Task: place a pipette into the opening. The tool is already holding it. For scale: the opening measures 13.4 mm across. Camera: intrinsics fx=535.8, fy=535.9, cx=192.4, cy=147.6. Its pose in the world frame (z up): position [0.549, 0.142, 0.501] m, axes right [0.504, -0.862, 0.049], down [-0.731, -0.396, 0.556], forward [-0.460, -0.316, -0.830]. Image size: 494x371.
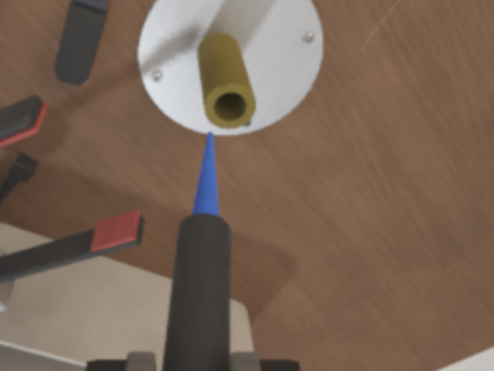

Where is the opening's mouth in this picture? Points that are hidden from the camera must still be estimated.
[230, 107]
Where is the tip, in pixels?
[210, 133]
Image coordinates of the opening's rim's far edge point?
[232, 120]
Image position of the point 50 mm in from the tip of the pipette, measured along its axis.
[204, 229]
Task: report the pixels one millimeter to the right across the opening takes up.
2.5
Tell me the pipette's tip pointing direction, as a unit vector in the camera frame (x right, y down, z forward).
[0.06, -0.61, 0.79]
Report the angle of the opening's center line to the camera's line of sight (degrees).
30°
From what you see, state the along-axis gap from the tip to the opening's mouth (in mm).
16.5 mm
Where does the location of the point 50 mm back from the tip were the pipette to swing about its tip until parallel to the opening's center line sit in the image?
[222, 221]
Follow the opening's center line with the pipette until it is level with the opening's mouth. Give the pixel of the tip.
[207, 111]
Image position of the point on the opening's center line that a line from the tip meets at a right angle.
[234, 128]
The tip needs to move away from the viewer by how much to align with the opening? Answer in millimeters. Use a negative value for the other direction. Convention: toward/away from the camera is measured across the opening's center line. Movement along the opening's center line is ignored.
-0.3
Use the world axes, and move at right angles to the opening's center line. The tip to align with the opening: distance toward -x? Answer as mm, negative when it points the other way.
-6.5
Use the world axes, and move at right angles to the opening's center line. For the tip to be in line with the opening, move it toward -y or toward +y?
-y
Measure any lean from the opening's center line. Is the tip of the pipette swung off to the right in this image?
Yes.
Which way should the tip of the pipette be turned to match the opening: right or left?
Left
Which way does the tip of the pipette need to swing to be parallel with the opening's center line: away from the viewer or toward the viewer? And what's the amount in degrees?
away, 3°
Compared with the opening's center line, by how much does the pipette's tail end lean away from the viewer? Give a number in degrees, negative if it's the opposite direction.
3
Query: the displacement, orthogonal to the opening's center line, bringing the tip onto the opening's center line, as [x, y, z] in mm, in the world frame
[6.5, -7.0, 0.0]
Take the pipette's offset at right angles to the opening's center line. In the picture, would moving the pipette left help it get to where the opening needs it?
No
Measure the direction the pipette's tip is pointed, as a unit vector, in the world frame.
[0.11, -0.06, -0.99]
